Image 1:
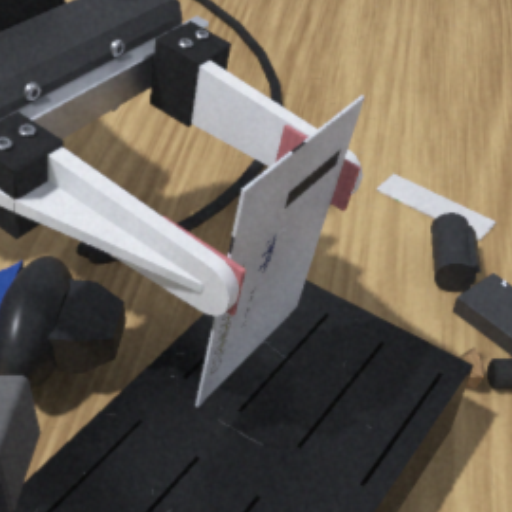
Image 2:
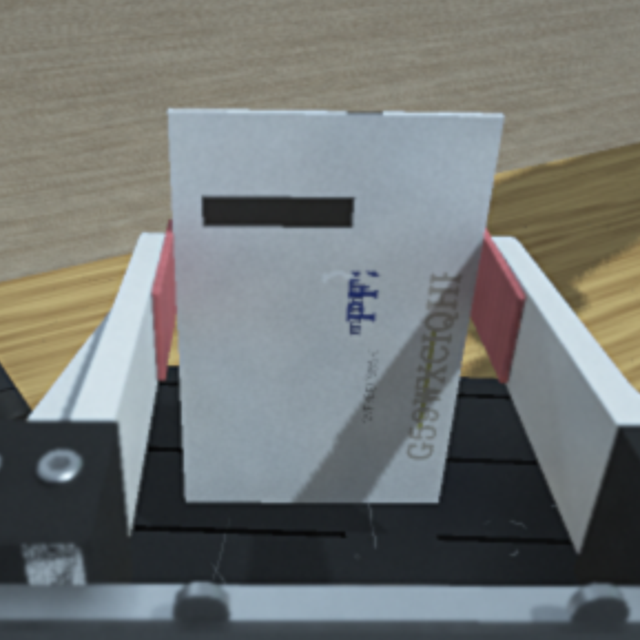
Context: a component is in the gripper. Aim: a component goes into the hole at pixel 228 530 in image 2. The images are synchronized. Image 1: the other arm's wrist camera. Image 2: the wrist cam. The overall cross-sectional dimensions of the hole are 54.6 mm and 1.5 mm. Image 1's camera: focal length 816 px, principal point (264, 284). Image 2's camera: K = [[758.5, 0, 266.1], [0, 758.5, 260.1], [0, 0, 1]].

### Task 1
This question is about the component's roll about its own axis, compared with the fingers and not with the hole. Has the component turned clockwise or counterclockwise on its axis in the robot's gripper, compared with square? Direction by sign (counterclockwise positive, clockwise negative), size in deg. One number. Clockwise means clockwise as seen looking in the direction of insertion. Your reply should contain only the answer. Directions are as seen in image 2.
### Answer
0

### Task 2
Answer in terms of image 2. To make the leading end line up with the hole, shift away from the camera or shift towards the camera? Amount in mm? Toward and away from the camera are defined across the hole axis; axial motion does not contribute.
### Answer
away, 2.1 mm

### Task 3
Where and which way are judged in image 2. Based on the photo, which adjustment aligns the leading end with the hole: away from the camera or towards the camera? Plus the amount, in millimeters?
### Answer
away, 2.1 mm

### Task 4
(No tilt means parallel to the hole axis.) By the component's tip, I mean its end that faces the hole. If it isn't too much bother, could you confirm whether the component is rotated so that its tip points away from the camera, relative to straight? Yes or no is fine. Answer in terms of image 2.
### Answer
No

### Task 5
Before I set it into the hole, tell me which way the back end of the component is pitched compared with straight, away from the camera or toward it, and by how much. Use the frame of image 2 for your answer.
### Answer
Away from the camera by 8°

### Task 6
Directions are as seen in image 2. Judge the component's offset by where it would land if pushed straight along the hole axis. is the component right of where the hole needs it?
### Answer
yes

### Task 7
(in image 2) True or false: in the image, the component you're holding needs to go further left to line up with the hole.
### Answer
True
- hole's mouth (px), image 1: (286, 359)
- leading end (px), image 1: (249, 353)
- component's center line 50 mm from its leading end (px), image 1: (279, 243)
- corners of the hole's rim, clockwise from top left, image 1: (325, 314), (328, 315), (242, 411), (238, 408)
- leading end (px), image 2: (311, 501)
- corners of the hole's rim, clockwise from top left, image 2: (113, 524), (342, 531), (342, 537), (112, 530)
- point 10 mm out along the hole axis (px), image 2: (229, 504)
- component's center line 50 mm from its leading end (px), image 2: (324, 303)
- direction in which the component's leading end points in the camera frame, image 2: [-0.02, 0.88, 0.48]
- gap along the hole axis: 17.2 mm
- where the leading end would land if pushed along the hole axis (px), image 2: (304, 547)
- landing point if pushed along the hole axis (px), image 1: (247, 387)
